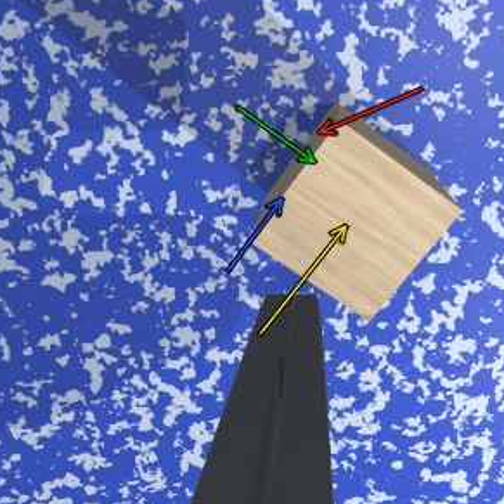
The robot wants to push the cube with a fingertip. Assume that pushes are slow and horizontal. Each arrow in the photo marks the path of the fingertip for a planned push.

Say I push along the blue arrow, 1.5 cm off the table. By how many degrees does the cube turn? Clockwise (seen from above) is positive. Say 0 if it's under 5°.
21
